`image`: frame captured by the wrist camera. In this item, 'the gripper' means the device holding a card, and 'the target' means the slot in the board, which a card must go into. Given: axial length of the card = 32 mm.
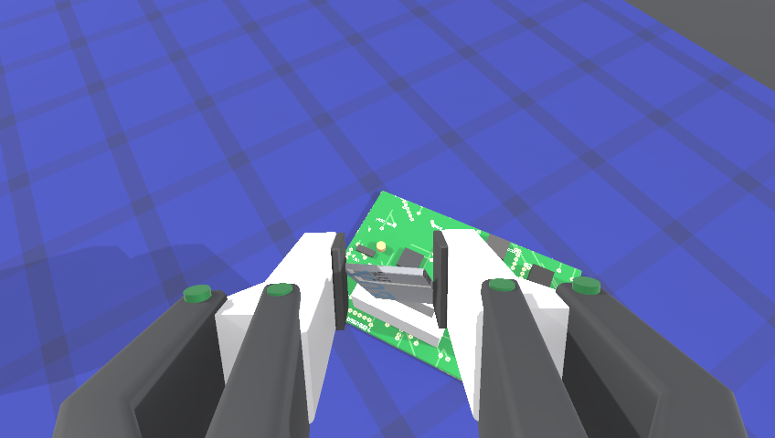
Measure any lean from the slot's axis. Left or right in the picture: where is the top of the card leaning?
Left
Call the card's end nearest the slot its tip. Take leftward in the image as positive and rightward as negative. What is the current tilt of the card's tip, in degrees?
-15°
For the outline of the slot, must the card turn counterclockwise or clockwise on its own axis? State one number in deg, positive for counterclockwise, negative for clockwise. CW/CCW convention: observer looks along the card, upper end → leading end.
-16
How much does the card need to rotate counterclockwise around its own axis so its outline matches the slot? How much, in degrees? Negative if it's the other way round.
-16
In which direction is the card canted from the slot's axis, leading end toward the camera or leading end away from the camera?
Away
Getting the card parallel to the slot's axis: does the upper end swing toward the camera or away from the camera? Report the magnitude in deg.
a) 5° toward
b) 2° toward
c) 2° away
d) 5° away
d
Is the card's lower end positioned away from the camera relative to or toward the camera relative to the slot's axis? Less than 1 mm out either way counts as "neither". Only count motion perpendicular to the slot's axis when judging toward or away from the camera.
Toward
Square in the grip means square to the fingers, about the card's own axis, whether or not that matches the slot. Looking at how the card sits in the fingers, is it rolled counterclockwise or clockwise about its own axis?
Clockwise
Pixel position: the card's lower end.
(409, 298)
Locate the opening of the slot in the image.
(402, 299)
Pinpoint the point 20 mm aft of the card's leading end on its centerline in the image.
(393, 281)
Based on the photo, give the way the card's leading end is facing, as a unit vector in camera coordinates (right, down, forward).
[0.29, 0.43, 0.86]
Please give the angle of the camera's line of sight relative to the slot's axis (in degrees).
19°
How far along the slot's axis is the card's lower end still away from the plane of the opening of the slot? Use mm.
14.0 mm
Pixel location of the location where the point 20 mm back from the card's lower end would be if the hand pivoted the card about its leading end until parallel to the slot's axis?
(410, 276)
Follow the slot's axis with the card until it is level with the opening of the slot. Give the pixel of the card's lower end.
(408, 311)
